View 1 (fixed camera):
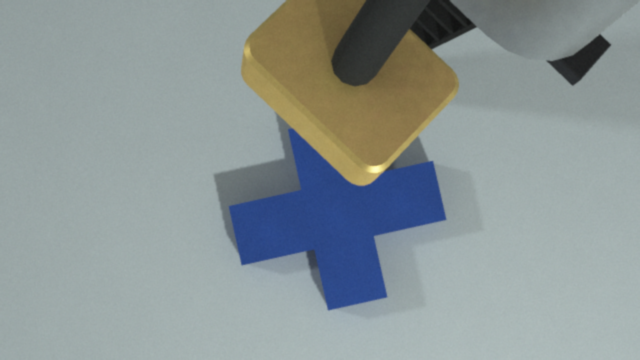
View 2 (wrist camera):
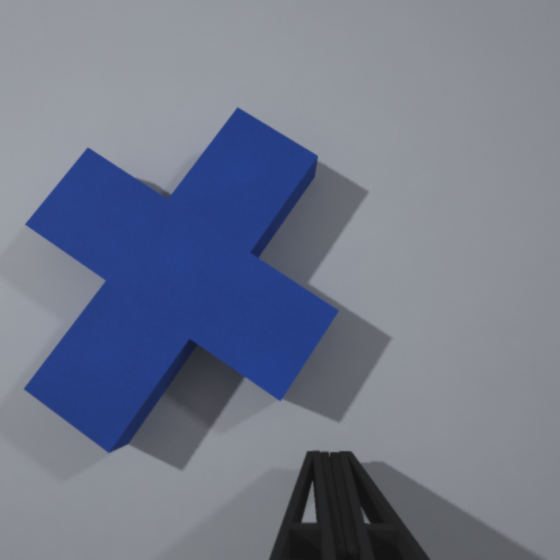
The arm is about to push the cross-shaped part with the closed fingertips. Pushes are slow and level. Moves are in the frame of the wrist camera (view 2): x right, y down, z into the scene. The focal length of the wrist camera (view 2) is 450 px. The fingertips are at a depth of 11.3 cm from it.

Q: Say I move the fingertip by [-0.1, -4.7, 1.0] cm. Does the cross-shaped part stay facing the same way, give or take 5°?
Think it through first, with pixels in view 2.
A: The push goes from [329, 463] to [320, 275].
In view 2, it goes mostly up.
The center of mass is at [183, 272].
The push's line passes right of the center of mass.
Pushing up, right of the center of mass, turns it counterclockwise.
Answer: No
